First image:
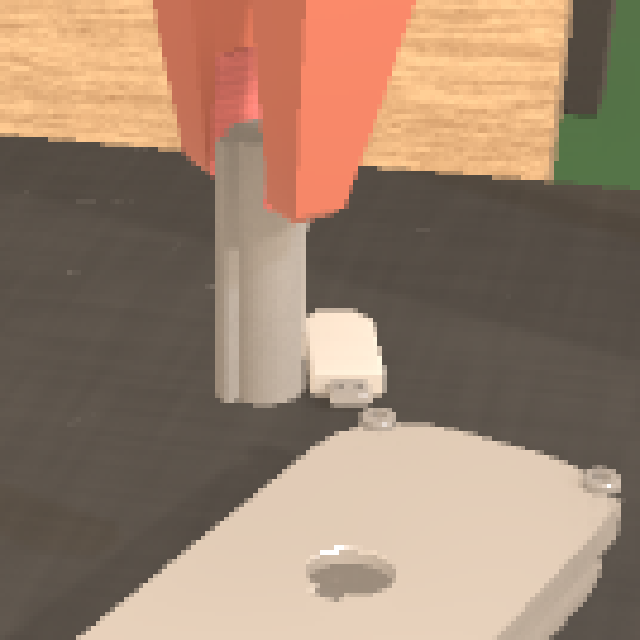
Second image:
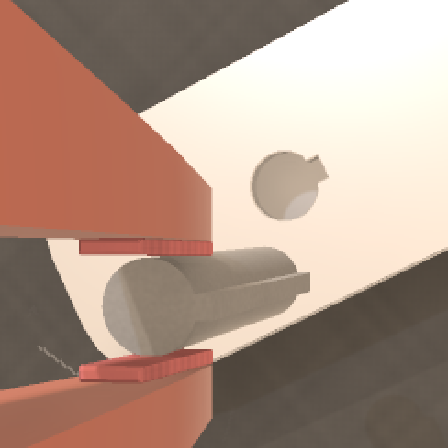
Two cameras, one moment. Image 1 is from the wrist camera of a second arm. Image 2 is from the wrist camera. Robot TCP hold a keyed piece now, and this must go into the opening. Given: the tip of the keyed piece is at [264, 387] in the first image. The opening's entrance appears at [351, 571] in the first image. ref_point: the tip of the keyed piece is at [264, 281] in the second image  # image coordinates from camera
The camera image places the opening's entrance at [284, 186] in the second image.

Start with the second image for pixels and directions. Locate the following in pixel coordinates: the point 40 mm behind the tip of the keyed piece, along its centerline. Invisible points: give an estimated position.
[159, 305]
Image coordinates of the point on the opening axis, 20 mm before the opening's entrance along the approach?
[248, 179]
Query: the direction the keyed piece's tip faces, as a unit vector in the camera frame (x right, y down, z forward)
[0.15, -0.05, 0.99]
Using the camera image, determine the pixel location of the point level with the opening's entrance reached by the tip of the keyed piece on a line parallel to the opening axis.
[310, 275]
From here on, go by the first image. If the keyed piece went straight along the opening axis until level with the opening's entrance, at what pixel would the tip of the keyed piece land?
[259, 531]
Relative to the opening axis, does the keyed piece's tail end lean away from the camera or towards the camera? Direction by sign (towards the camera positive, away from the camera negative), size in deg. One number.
-1
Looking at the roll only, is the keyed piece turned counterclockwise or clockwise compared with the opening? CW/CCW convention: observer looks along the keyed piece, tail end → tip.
clockwise
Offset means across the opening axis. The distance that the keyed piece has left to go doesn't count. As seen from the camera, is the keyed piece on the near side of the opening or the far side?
far
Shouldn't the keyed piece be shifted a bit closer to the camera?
Yes
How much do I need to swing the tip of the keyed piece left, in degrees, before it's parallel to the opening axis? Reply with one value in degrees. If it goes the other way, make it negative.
1
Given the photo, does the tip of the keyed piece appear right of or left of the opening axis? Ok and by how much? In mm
left, 15.4 mm
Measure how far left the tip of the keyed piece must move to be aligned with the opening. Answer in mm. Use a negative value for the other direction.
-15.4
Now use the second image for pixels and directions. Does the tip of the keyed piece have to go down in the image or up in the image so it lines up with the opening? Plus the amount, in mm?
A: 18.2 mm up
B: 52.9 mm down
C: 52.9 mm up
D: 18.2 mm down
A
